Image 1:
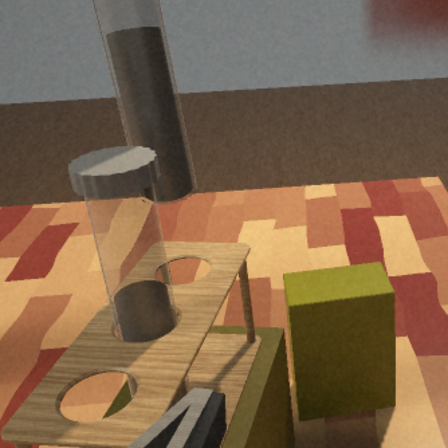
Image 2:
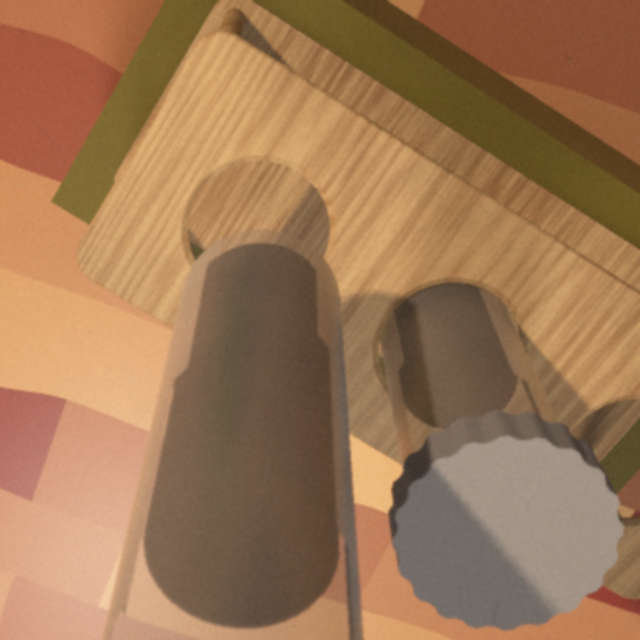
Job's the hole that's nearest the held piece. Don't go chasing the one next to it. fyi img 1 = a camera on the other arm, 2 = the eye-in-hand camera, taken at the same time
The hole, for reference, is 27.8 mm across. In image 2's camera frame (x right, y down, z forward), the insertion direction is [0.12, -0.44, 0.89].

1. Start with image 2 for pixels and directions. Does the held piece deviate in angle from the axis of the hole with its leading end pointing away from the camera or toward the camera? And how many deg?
Toward, 3°

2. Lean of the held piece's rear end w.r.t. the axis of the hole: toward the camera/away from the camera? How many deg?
Away, 3°

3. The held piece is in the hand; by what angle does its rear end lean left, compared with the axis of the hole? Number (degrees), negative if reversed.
0

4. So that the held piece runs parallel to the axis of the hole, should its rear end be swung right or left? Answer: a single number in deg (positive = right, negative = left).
0

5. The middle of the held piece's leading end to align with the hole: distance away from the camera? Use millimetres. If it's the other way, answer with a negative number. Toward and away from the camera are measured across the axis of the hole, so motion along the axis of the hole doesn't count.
0.0

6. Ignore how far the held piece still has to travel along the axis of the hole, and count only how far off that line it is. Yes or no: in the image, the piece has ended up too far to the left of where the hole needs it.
No
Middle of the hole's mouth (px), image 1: (182, 268)
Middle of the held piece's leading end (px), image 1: (169, 194)
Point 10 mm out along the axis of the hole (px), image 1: (179, 251)
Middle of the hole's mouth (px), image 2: (258, 232)
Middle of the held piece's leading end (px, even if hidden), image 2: (260, 303)
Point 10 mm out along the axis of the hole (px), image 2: (257, 247)
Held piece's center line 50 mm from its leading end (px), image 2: (248, 444)
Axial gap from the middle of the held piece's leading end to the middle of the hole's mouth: 41.7 mm
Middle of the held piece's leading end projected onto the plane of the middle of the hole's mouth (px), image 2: (265, 233)
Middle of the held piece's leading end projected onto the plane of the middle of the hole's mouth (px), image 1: (182, 270)
